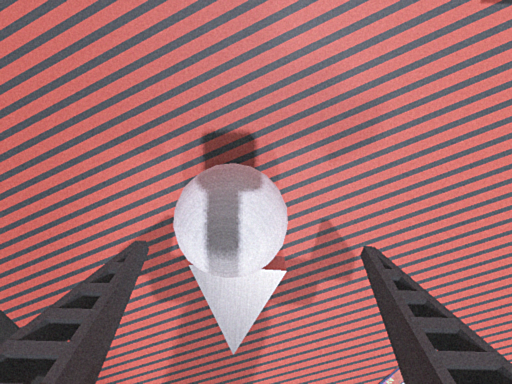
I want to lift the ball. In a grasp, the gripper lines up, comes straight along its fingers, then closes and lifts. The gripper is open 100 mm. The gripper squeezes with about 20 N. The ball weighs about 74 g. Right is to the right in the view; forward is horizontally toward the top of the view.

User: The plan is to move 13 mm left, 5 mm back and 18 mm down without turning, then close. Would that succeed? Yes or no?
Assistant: Yes
